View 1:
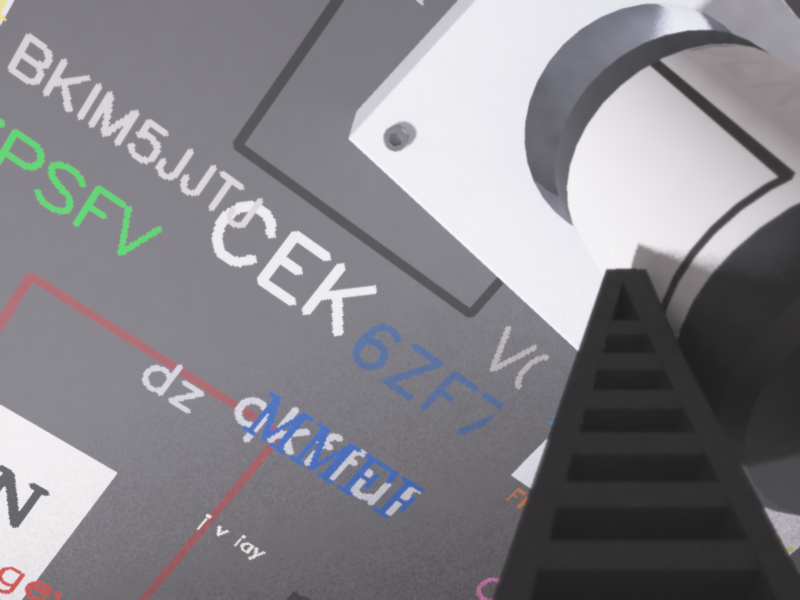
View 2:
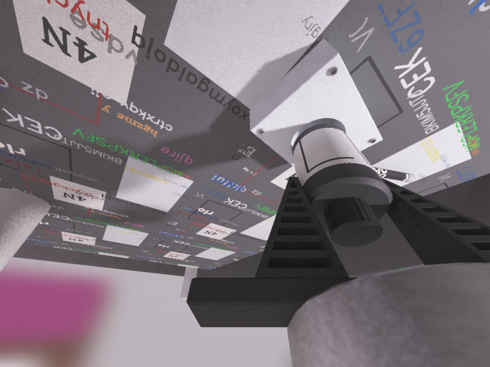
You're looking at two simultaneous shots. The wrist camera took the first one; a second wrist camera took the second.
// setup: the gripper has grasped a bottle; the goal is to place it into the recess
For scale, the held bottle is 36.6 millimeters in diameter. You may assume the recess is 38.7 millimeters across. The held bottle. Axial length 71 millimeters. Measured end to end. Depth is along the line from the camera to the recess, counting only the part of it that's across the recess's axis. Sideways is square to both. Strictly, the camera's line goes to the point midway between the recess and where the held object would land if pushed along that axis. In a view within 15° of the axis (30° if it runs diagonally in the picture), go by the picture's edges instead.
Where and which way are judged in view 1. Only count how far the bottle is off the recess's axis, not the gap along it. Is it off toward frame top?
No
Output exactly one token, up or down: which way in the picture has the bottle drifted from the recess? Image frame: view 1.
down
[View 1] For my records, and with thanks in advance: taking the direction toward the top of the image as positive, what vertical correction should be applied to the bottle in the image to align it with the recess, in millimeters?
+1.0 mm
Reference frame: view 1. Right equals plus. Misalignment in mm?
1.6 mm
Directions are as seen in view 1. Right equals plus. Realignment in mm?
-1.6 mm
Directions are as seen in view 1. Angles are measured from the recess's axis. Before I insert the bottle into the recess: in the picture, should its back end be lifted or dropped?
Lifted
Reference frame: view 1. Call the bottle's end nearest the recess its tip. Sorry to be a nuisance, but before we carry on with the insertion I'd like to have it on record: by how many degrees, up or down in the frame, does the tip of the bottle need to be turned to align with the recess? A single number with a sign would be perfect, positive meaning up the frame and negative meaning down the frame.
-12°
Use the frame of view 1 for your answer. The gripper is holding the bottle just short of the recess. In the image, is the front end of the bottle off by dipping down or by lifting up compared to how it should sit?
up
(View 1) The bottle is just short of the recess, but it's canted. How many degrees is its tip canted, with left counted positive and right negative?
+7°
